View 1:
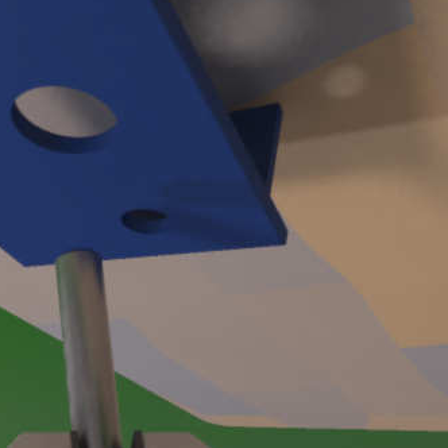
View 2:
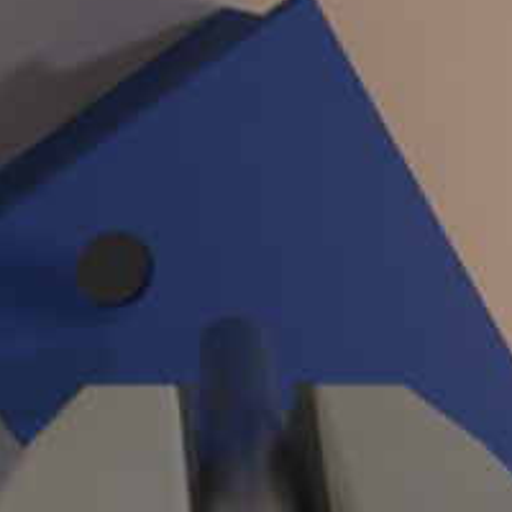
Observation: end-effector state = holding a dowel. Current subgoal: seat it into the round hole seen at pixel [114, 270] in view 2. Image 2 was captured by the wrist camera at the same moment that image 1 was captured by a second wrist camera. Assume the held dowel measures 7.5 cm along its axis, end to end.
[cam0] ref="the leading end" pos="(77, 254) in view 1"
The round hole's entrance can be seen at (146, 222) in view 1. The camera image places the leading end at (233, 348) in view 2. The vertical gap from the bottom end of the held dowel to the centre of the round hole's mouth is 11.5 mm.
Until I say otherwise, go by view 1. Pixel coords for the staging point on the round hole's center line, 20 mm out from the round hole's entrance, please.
(127, 326)
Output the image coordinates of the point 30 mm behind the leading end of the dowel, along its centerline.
(95, 428)
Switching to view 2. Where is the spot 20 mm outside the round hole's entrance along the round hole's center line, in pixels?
(157, 318)
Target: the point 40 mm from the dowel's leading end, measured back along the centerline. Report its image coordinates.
(245, 478)
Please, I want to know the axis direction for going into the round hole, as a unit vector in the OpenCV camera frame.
[-0.19, -0.35, 0.92]
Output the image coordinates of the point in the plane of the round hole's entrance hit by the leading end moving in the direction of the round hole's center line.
(204, 319)
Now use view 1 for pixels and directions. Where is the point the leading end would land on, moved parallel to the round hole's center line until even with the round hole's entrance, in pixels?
(89, 192)
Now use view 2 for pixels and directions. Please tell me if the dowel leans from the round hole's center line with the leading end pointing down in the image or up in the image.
down
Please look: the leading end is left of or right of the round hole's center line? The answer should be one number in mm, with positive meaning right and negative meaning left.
11
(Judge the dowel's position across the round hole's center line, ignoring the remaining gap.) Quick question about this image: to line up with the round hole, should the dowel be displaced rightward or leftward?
It should be displaced leftward.
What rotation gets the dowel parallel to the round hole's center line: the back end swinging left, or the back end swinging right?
right
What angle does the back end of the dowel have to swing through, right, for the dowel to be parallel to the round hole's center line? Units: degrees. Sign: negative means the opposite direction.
16
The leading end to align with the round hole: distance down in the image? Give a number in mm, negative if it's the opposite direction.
-7
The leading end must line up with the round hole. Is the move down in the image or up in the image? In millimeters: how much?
up, 7 mm
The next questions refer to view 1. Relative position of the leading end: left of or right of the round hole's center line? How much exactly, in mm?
left, 11 mm
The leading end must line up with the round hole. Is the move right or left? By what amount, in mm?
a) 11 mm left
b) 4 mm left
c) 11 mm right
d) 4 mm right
c
